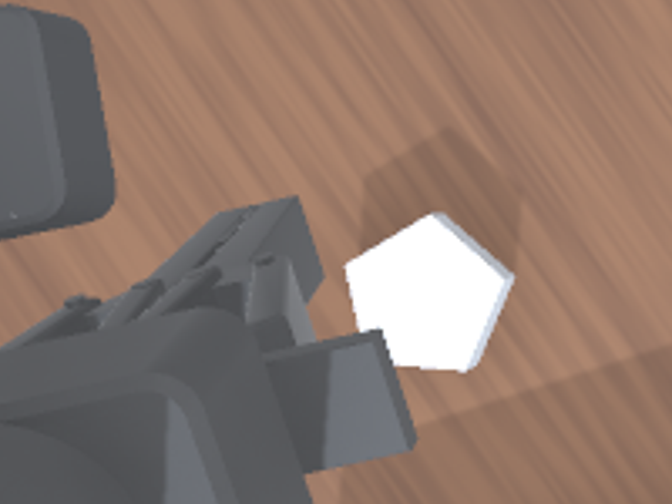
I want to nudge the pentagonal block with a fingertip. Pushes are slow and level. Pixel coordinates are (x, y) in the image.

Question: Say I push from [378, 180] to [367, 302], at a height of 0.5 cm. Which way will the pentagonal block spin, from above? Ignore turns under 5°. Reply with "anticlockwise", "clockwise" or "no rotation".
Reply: anticlockwise
